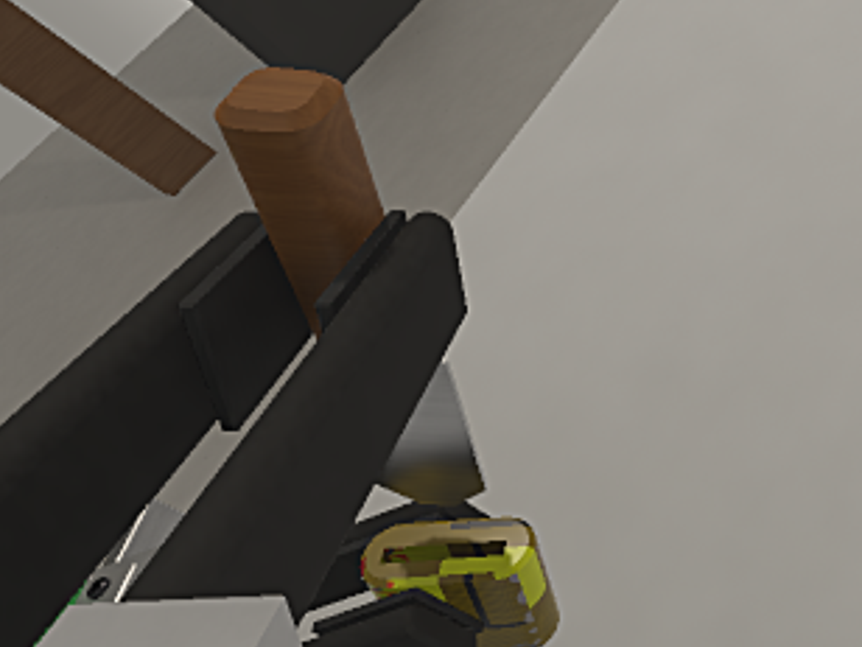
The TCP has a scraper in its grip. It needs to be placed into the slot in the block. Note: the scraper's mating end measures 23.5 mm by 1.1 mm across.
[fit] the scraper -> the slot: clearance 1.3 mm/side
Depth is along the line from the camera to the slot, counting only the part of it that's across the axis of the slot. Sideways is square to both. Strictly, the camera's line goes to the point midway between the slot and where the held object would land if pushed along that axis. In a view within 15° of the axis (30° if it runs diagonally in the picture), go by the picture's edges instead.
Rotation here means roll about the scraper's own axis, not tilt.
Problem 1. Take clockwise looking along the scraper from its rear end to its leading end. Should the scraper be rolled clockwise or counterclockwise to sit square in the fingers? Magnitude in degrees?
counterclockwise, 5°
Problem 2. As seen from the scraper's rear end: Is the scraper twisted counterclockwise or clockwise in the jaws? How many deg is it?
clockwise, 5°
